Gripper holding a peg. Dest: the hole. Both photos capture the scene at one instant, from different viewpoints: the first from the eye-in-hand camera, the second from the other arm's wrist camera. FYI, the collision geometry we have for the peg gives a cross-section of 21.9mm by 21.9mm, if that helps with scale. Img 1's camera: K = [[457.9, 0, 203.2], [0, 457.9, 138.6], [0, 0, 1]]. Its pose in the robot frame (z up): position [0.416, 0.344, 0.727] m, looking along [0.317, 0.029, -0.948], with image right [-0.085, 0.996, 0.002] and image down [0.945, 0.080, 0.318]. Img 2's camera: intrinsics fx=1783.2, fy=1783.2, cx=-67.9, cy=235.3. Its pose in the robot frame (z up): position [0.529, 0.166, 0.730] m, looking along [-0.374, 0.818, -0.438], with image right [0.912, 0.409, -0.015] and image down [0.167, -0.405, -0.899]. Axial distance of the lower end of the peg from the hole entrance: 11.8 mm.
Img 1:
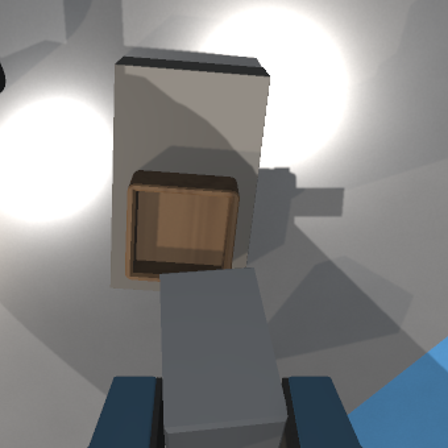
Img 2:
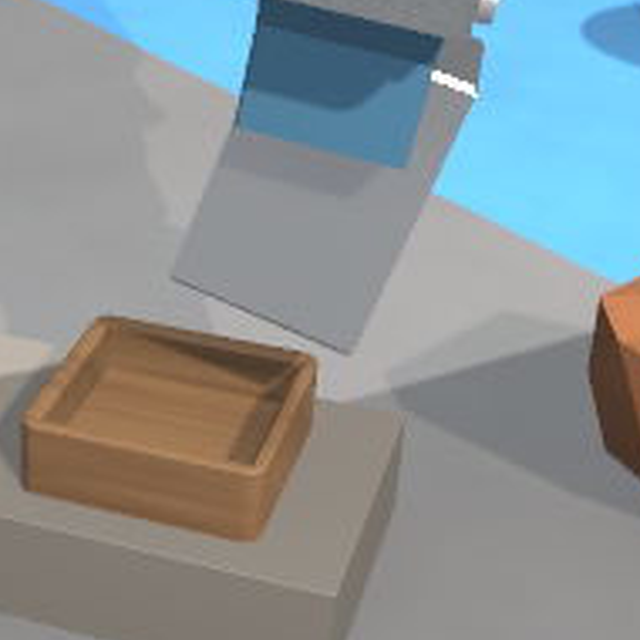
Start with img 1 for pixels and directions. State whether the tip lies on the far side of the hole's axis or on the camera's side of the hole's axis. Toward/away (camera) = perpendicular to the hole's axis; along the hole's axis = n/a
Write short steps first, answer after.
Img 1: tip at (206, 297), hole at (180, 237)
Img 2: tip at (271, 285), hole at (173, 386)
Let g be the gap along the axis, d the offset away from img 1's camera, and s the offset to the right in img 1
s ≈ 7.0 mm
In img 1 it looks 13.8 mm out along the axis: 0.51 g + 0.86 d - 0.05 s = 13.8
In img 2 it looks 12.6 mm out along the axis: 0.86 g - 0.11 d + 0.5 s = 12.6
Solving: g = 11.8 mm, d = 9.5 mm
Final answer: far side
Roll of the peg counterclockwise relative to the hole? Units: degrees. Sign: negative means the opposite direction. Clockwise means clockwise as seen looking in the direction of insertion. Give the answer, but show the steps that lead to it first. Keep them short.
Across its tip, its midline runs from (164, 300) to (247, 294)
Matched to the hole, that would run from (164, 298) to (246, 296)
So it's rolled about 5° counterclockwise
Final answer: +5
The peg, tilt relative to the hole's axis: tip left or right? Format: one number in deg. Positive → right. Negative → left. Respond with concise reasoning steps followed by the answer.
Tip at (206, 297)
30 mm back along its center line: (222, 431)
If it were straight, that would be at (207, 402)
The difference has a component of 17.2 px right
At about 5.3 px/mm, that's 17.2 / 5.3 = 3.2 mm
Its back end leans asin(3.2 / 30) = 6° that way, so its tip points left
Final answer: -6
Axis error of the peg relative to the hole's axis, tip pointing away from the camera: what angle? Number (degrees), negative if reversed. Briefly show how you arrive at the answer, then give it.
If it were straight, the peg would be seen about 38° from end-on
It's seen about 55° from end-on
Its back end leans 55 - 38 = 17° away from the camera, so its tip points towards the camera
Final answer: -17
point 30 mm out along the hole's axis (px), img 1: (173, 315)
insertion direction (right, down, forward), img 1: [0.00, -0.32, 0.95]
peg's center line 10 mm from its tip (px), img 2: (304, 211)
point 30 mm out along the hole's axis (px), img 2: (185, 154)
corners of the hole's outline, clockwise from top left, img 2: (109, 321), (300, 358), (248, 460), (40, 415)
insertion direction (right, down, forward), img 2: [0.01, 0.90, 0.44]
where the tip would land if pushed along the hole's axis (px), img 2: (265, 372)
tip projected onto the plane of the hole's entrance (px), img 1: (205, 269)
